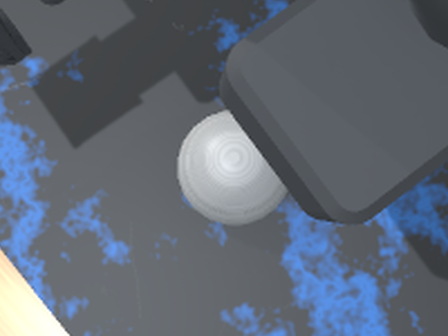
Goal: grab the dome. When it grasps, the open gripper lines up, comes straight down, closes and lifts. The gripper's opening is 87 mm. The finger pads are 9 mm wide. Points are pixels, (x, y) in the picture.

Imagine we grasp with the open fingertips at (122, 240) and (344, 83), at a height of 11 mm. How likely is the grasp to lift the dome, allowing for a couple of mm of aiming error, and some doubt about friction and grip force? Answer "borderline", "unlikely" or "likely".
borderline
